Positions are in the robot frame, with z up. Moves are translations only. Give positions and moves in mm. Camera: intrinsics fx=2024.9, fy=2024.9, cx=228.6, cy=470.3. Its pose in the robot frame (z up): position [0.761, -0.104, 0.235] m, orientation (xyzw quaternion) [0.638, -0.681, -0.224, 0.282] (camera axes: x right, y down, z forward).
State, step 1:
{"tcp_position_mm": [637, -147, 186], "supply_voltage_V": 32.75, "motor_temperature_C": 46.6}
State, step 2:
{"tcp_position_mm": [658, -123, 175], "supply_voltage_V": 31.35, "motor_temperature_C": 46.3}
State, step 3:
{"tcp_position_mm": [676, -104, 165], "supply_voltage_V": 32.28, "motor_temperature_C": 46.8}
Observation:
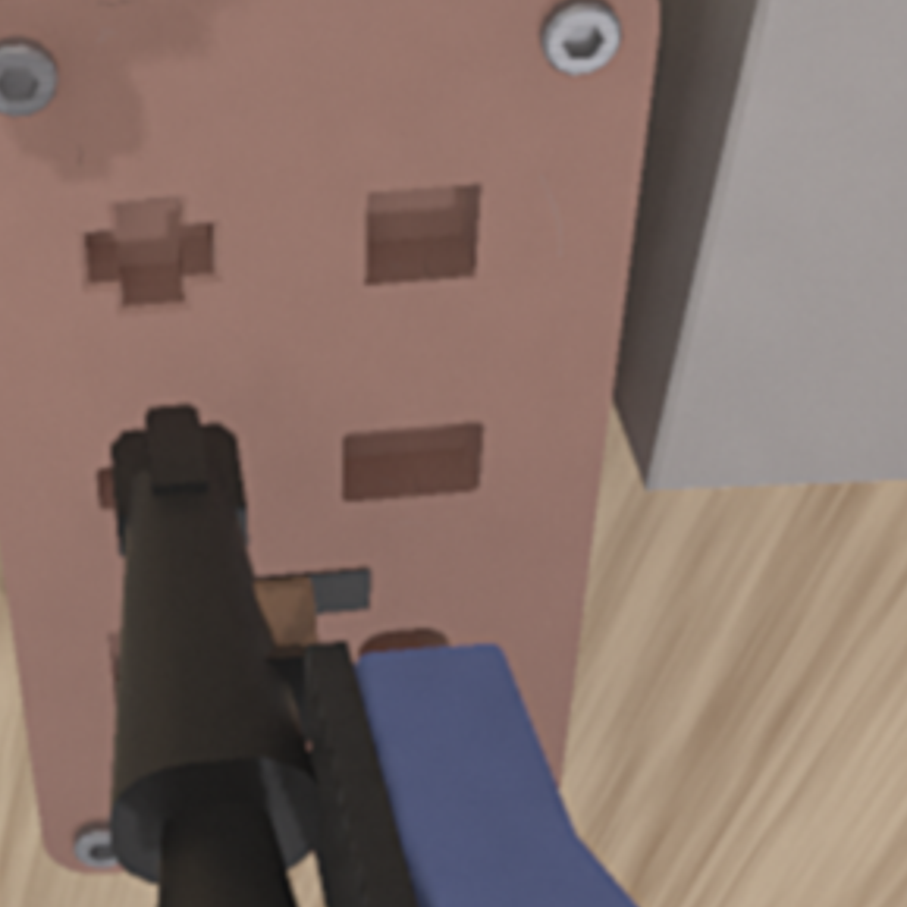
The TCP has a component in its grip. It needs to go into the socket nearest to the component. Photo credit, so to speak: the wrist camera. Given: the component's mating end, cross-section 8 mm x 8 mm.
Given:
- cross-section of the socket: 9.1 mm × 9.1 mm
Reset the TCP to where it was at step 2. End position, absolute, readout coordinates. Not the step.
[658, -123, 175]
